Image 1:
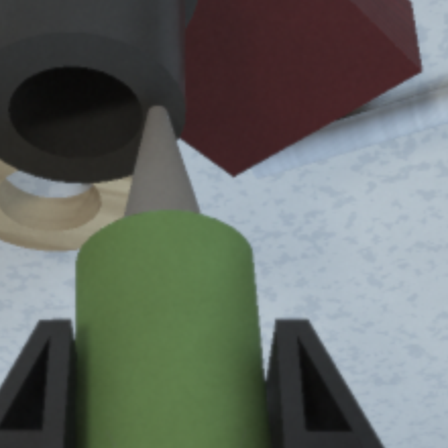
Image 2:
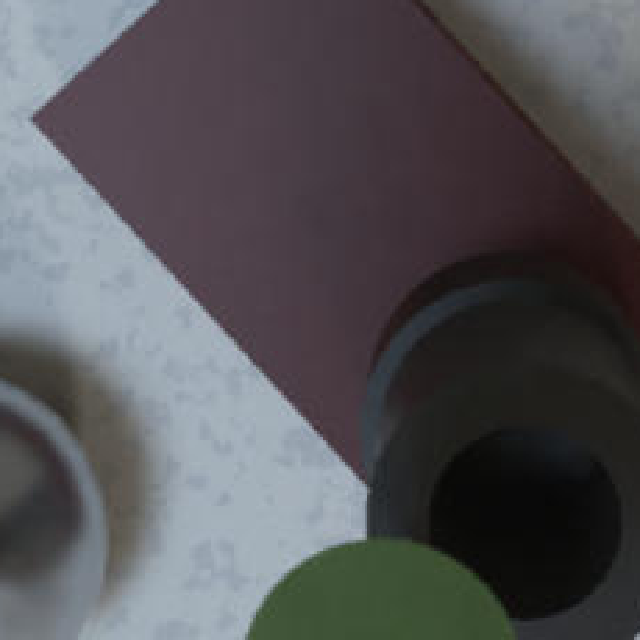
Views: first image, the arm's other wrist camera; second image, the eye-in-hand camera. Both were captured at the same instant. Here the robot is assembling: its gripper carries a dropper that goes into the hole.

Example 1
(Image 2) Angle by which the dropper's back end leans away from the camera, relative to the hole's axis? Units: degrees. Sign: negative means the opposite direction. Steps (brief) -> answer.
Tip at (405, 550)
10 mm back along its center line: (396, 601)
If it were straight, that would be at (401, 602)
The difference has a component of 1.5 px towards the camera
At about 12.36 px/mm, that's 1.5 / 12.36 = 0.1 mm
Its back end leans asin(0.1 / 10) = 1° that way, so its tip points away from the camera
Answer: -1

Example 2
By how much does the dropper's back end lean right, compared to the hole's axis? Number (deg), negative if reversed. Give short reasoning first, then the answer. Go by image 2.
Tip at (405, 550)
10 mm back along its center line: (396, 601)
If it were straight, that would be at (401, 602)
The difference has a component of 5.1 px left
At about 12.36 px/mm, that's 5.1 / 12.36 = 0.4 mm
Its back end leans asin(0.4 / 10) = 2° that way, so its tip points right
Answer: -2

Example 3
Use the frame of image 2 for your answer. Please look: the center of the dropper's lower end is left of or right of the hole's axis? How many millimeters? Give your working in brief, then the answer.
Tip at (405, 550), hole at (525, 522)
Gap along the axis ≈ 1.4 mm
Pushed straight in, it lands at (406, 544)
Its miss has a component of 119.5 px left
Scale that way ≈ 11.26 px/mm
Offset = 119.5 / 11.26 = 10.6 mm
Answer: 10.6 mm left

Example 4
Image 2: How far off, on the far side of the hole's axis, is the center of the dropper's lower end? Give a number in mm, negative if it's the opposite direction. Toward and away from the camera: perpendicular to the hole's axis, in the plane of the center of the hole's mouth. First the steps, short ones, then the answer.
Image 2: tip at (405, 550), hole at (525, 522)
Image 1: tip at (157, 112), hole at (75, 114)
Let g be the gap along the axis, d the offset away from image 2's camera, and s the offset to the right in image 2
s ≈ -10.6 mm
In image 2 it looks 1.1 mm out along the axis: 0.38 g + 0.92 d + 0.09 s = 1.1
In image 1 it looks -1.1 mm out along the axis: 0.75 g - 0.66 d + 0.09 s = -1.1
Solving: g = 1.3 mm, d = 1.7 mm
Answer: 1.7

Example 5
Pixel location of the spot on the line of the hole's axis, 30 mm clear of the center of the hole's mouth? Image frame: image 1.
(63, 313)

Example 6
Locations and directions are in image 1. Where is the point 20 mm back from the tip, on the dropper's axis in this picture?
(163, 242)

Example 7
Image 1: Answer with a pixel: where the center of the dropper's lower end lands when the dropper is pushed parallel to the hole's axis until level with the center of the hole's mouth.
(157, 103)

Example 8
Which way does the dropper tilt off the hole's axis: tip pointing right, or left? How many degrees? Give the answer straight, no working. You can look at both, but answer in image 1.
2° left

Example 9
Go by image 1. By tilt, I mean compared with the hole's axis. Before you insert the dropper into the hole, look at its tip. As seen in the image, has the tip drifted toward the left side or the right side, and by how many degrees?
The left side, 2 degrees
